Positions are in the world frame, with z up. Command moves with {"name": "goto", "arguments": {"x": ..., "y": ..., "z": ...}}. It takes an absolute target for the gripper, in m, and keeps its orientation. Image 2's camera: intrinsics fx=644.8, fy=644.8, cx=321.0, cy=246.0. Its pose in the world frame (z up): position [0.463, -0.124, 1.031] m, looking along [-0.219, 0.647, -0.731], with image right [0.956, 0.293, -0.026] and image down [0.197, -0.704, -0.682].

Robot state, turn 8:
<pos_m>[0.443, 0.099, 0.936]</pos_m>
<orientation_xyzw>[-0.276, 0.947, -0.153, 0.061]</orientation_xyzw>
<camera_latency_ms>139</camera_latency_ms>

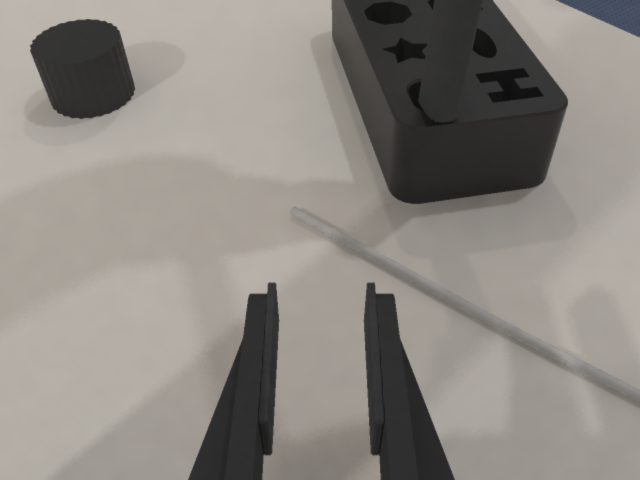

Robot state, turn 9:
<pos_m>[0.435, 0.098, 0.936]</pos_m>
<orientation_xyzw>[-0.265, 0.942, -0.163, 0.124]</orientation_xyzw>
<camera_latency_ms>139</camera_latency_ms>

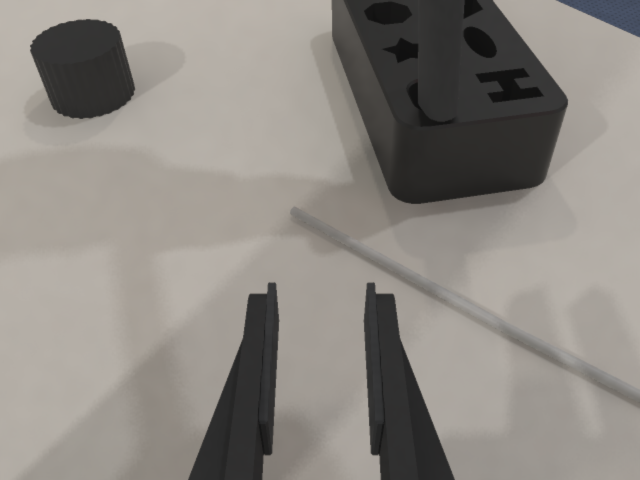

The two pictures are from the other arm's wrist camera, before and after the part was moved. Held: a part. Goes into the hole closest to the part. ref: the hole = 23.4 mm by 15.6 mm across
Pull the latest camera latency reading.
139 ms

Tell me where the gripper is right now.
[0.435, 0.098, 0.936]

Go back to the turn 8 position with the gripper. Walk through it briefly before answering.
Now at [0.435, 0.098, 0.936]
Move by [0.008, 0.001, 0.000]
x: 0.435 + 0.008 = 0.443
y: 0.098 + 0.001 = 0.099
z: 0.936 + 0.000 = 0.936
Final answer: {"name": "goto", "arguments": {"x": 0.443, "y": 0.099, "z": 0.936}}

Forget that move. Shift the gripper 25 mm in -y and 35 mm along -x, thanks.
{"name": "goto", "arguments": {"x": 0.400, "y": 0.073, "z": 0.936}}
